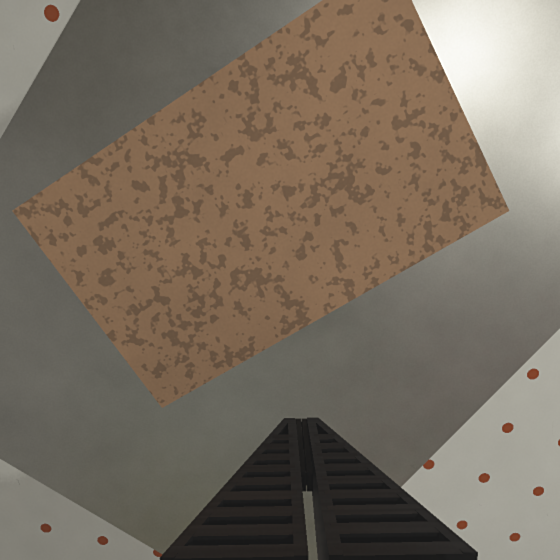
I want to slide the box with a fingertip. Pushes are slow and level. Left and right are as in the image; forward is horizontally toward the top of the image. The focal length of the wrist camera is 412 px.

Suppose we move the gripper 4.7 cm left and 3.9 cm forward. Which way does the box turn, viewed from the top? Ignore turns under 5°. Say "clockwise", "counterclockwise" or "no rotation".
clockwise

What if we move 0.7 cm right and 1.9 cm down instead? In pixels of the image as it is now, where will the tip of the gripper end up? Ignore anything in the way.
(316, 397)

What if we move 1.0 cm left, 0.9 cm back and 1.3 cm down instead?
(274, 426)

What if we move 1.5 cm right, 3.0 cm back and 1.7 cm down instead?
(334, 465)

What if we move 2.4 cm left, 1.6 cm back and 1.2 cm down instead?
(237, 443)

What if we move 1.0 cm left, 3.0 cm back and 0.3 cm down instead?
(272, 491)

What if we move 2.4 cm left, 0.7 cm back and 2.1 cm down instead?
(240, 409)

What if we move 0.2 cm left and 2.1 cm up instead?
(298, 466)
